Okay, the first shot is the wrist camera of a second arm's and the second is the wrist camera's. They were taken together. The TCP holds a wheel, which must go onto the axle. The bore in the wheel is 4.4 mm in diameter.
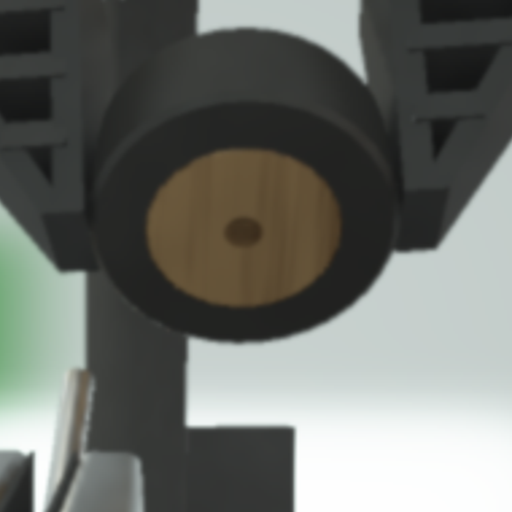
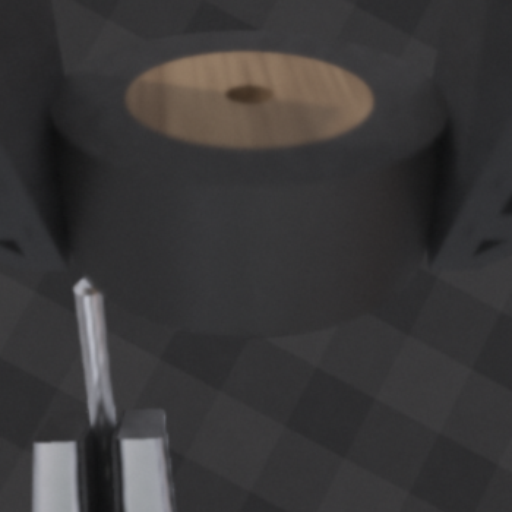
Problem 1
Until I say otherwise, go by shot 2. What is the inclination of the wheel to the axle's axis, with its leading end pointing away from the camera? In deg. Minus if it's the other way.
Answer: 0
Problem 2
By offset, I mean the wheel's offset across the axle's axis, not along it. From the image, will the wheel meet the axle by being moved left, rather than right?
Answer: Yes
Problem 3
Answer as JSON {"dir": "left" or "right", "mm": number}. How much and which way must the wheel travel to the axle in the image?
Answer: {"dir": "left", "mm": 17.9}
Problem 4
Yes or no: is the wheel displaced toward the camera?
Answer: Yes
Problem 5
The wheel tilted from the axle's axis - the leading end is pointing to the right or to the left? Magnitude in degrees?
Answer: Right, 1°
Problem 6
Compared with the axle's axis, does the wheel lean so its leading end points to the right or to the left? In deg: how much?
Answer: Right, 1°
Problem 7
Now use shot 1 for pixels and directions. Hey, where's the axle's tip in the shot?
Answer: (79,375)
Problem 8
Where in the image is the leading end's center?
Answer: (243,232)
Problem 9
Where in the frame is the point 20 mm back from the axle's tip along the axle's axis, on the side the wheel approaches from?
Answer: (95,266)
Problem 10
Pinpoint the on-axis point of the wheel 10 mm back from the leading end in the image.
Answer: (241,183)
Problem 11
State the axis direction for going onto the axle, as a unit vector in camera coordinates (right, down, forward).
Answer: [-0.05, 0.69, -0.73]
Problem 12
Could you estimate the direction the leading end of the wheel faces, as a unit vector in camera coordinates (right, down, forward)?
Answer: [-0.03, 0.69, -0.73]
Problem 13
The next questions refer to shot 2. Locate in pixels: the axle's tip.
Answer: (87,282)
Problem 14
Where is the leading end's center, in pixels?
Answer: (247,236)
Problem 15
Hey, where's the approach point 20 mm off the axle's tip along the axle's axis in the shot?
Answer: (69,123)
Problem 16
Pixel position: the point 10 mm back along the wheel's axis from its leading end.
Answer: (248,144)
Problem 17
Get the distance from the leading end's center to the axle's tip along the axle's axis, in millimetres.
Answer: 12.7 mm
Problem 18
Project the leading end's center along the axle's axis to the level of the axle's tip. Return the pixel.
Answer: (244,335)
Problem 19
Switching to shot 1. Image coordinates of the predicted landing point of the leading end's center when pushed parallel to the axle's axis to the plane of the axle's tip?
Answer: (242,304)
